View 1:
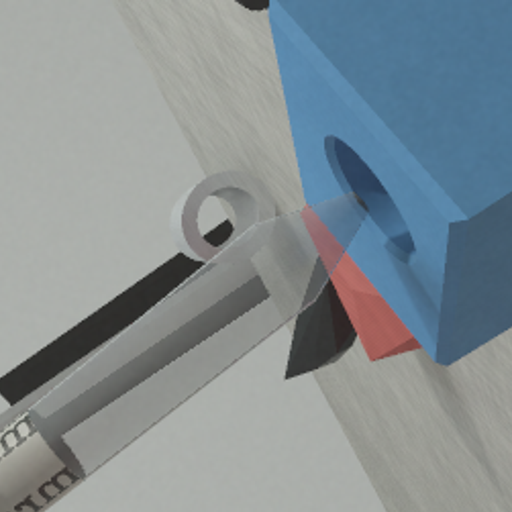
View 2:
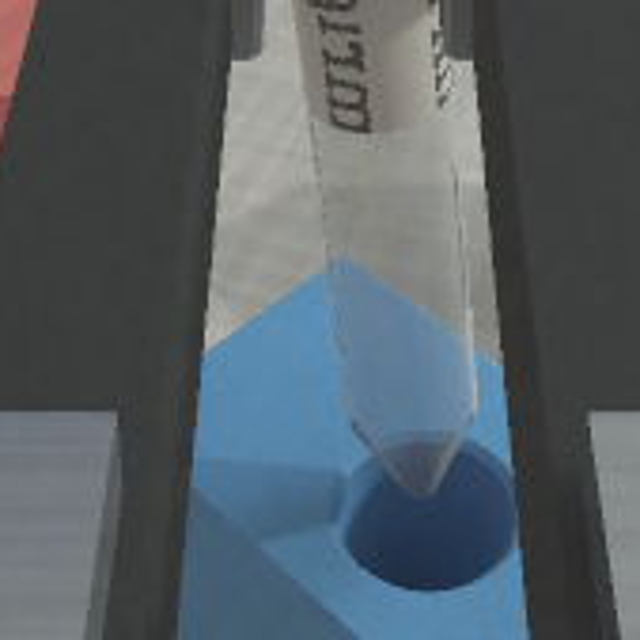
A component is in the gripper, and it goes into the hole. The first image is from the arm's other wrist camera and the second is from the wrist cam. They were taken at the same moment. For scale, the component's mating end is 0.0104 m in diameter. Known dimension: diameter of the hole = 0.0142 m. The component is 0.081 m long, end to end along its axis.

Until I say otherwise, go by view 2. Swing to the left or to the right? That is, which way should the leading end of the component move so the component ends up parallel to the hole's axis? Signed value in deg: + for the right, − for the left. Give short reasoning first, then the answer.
Leading end at (420,485)
30 mm back along its center line: (389,196)
If it were straight, that would be at (427,193)
The difference has a component of 37.0 px to the left
At about 13.73 px/mm, that's 37.0 / 13.73 = 2.7 mm
Its tail end leans asin(2.7 / 30) = 5° that way, so its leading end points to the right
So: -5
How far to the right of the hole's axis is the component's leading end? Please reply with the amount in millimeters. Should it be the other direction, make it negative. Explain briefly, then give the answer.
Leading end at (420,485), hole at (425,507)
Gap along the axis ≈ 0.3 mm
Pushed straight in, it lands at (420,487)
Its miss has a component of 5.8 px to the left
Scale that way ≈ 12.53 px/mm
Offset = 5.8 / 12.53 = 0.5 mm
So: -0.5
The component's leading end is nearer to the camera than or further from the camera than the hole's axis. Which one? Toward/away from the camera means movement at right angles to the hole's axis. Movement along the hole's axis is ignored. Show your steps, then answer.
View 2: leading end at (420,485), hole at (425,507)
View 1: leading end at (360,201), hole at (369,200)
Let g be the gap along the axis, d the offset away from view 2's camera, and s the offset to the right in view 2
s ≈ -0.5 mm
In view 2 it looks 1.6 mm out along the axis: 0.65 g + 0.76 d = 1.6
In view 1 it looks 0.7 mm out along the axis: 0.98 g + 0.19 d - 0.09 s = 0.7
Solving: g = 0.3 mm, d = 1.8 mm
So: further
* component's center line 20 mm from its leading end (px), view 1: (201,328)
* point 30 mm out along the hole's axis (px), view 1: (116,371)
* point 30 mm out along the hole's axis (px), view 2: (432,214)
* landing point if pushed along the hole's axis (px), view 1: (363,200)
